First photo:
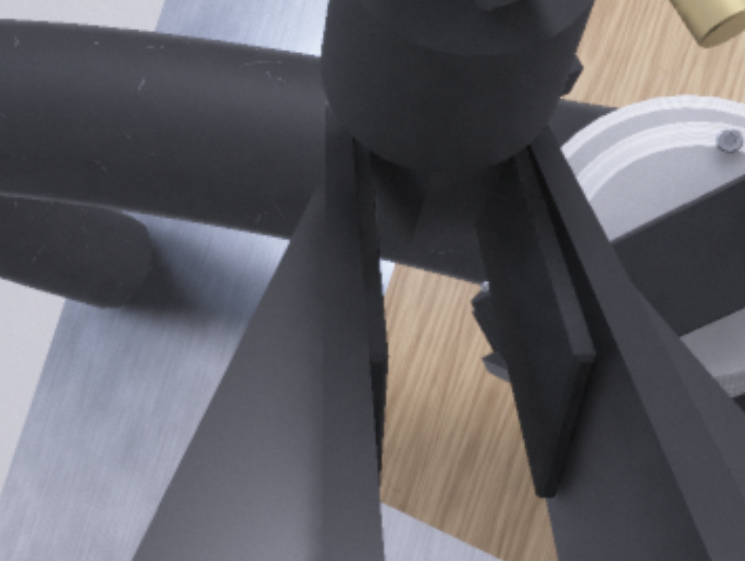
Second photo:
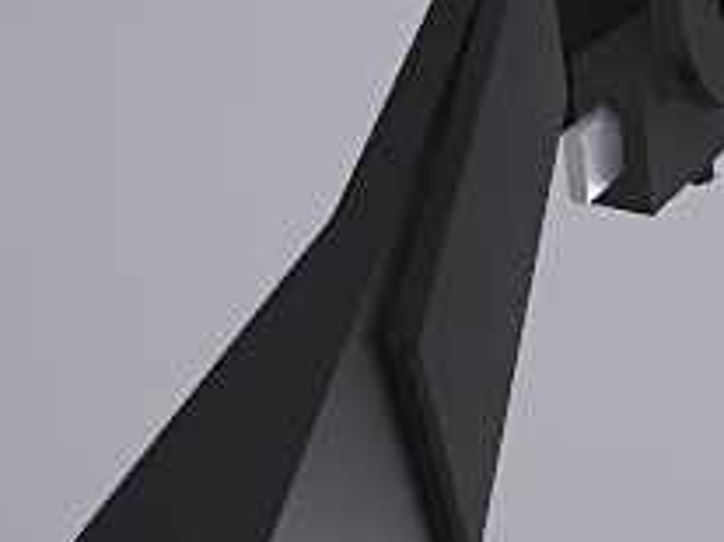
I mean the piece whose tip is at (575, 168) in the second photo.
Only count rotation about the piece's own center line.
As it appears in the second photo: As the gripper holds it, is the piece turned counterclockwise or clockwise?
Clockwise
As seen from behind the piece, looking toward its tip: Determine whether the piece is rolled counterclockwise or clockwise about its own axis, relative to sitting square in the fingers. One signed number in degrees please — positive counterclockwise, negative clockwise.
+22
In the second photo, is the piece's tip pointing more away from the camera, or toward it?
Toward
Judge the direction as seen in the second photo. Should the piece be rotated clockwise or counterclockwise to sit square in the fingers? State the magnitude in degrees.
22° counterclockwise
